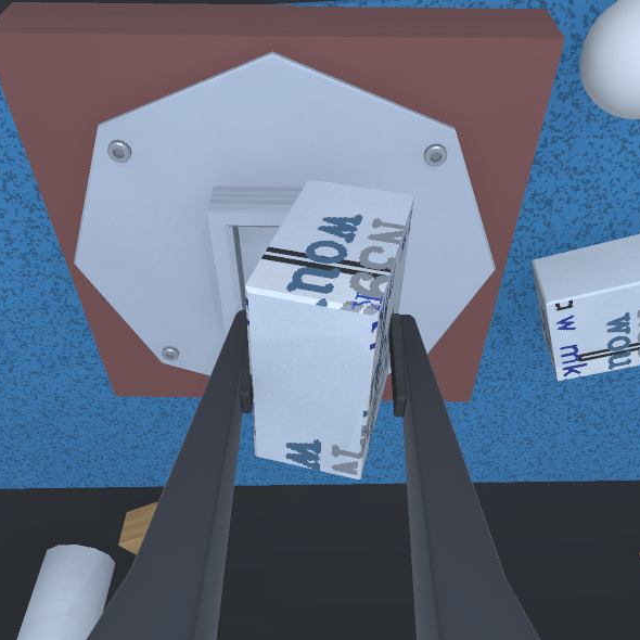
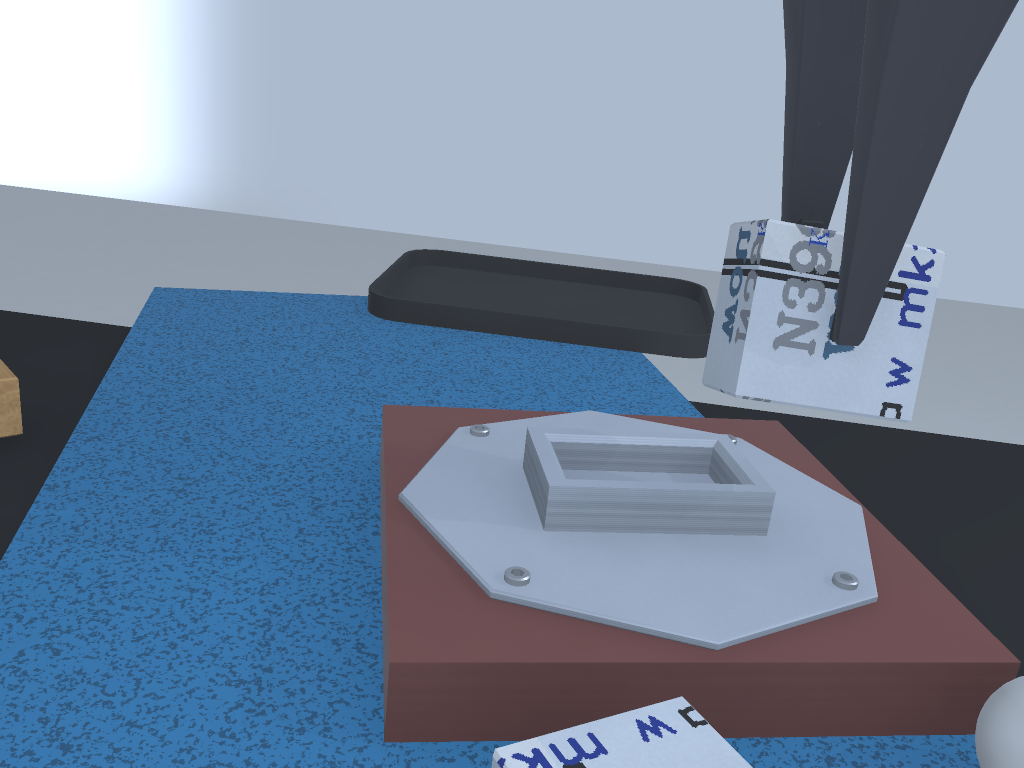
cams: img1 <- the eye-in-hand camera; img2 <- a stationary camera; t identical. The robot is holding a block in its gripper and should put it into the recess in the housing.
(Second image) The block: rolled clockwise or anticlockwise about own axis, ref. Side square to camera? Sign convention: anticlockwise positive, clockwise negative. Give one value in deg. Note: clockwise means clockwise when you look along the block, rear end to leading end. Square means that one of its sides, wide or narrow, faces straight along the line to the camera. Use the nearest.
26
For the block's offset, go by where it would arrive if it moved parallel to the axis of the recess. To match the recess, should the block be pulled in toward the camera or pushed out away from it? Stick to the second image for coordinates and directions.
Pushed out
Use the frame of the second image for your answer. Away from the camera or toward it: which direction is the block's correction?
Away from the camera.
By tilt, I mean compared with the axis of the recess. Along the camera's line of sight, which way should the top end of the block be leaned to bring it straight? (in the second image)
Toward the camera
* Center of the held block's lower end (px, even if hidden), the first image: (355, 271)
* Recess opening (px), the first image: (282, 295)
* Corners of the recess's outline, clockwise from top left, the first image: (231, 230), (325, 231), (325, 350), (246, 349)
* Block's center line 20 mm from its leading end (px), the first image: (334, 324)
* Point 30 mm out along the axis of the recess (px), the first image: (275, 372)
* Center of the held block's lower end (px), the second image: (802, 404)
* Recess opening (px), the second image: (645, 458)
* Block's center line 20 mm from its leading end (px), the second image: (818, 324)
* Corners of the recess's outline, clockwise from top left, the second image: (551, 435), (714, 441), (745, 481), (568, 476)
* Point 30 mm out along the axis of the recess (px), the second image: (662, 352)
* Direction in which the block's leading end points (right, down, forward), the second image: [-0.16, 0.98, 0.10]
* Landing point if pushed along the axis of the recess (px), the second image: (783, 495)
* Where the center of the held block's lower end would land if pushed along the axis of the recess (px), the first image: (353, 209)
